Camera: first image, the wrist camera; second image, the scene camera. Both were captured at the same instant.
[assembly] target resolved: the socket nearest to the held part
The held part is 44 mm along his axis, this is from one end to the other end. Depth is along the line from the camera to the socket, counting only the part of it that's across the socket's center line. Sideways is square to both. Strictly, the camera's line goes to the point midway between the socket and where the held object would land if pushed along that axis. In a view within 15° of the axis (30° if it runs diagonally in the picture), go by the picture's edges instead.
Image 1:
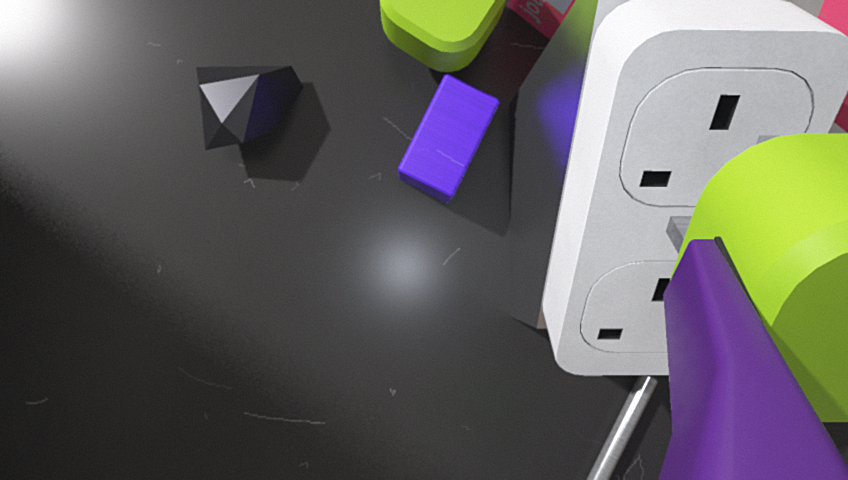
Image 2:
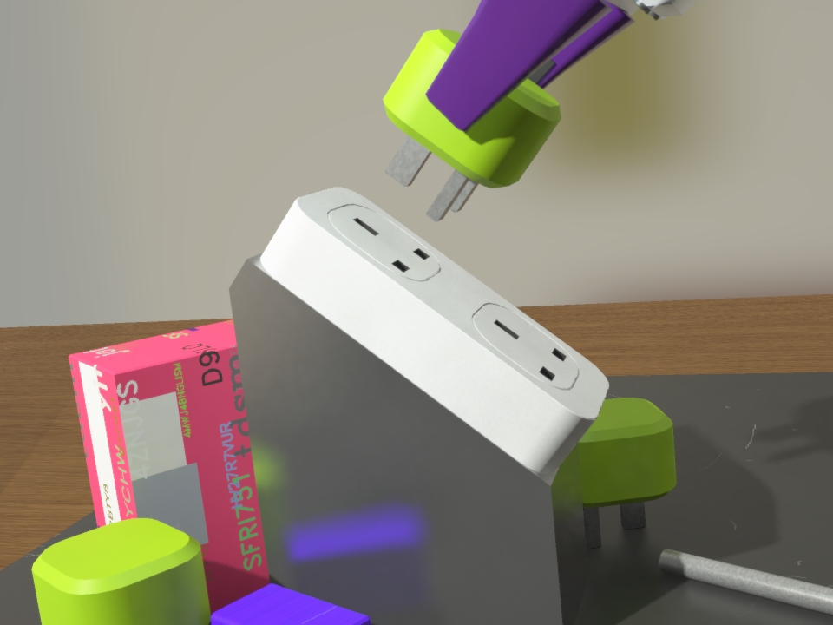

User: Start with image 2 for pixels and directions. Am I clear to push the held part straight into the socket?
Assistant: Yes. It's lined up and straight, so guide it straight in.
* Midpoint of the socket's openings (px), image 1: (713, 143)
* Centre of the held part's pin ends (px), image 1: (747, 184)
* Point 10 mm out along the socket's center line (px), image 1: (732, 165)
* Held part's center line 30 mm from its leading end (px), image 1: (828, 282)
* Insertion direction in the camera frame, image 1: [-0.02, -0.61, 0.79]
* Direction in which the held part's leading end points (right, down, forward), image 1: [-0.02, -0.61, 0.79]
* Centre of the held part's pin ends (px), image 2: (417, 194)
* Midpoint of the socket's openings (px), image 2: (386, 241)
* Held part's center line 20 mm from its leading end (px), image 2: (454, 137)
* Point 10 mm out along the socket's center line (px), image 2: (403, 214)
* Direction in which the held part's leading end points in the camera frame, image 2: [-0.53, 0.78, 0.33]
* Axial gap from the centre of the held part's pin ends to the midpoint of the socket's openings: 17 mm
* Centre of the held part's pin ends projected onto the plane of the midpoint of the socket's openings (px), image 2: (386, 241)
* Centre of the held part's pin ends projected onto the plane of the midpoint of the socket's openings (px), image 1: (713, 143)
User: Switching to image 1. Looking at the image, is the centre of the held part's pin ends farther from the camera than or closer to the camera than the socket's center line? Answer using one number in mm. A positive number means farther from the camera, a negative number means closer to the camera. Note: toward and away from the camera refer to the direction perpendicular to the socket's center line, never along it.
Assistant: 0
